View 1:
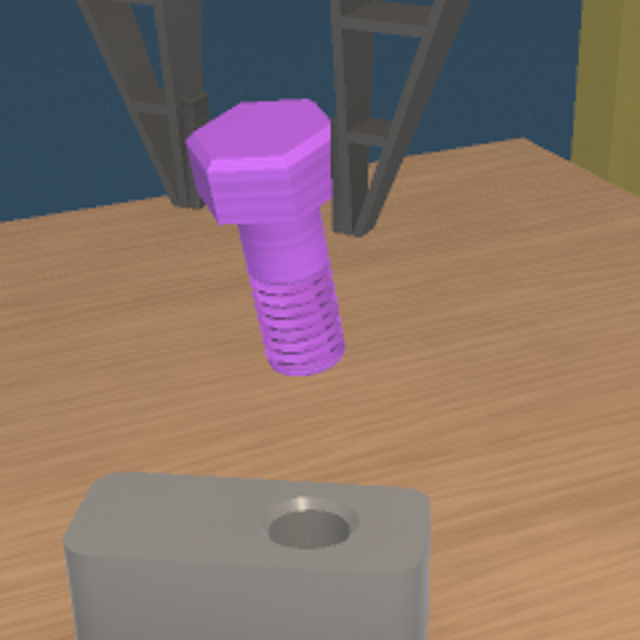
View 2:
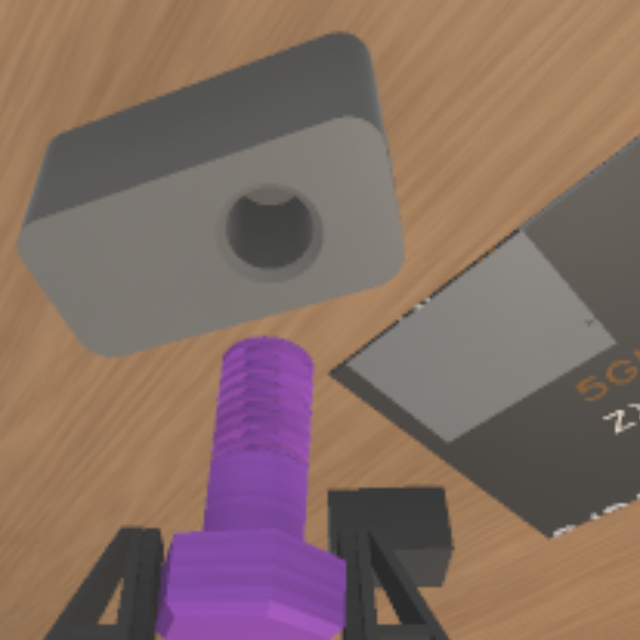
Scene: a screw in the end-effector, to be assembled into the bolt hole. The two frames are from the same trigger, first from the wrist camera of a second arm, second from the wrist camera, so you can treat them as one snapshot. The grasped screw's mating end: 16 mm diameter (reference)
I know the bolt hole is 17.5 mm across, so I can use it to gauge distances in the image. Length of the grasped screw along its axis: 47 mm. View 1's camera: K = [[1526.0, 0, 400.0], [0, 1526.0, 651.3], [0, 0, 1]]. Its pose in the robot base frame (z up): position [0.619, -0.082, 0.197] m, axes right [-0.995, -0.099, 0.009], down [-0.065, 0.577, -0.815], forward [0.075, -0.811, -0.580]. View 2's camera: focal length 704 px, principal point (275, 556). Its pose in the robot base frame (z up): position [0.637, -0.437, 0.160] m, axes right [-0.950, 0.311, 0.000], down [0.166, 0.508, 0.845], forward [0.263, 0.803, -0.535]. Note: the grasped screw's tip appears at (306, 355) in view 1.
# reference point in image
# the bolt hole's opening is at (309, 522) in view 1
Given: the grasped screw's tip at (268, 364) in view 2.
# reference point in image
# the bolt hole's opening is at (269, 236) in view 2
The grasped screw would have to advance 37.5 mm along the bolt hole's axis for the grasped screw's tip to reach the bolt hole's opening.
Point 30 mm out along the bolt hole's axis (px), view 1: (305, 392)
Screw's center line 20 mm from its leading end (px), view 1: (288, 265)
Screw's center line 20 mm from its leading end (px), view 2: (259, 470)
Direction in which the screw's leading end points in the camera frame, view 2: [0.07, -0.93, 0.36]
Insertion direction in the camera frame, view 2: [0.00, -0.84, 0.53]
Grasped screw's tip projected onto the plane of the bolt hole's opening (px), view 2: (269, 230)
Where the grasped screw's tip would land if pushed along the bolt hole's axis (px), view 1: (311, 519)
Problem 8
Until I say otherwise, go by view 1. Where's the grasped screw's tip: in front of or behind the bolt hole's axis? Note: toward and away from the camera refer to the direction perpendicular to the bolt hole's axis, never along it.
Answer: Behind
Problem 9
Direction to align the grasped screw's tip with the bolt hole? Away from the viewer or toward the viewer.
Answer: Toward
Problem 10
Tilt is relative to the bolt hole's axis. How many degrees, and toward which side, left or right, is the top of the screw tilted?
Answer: 8 degrees, left
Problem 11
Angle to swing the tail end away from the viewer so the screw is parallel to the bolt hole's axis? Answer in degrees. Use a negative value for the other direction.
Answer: 8
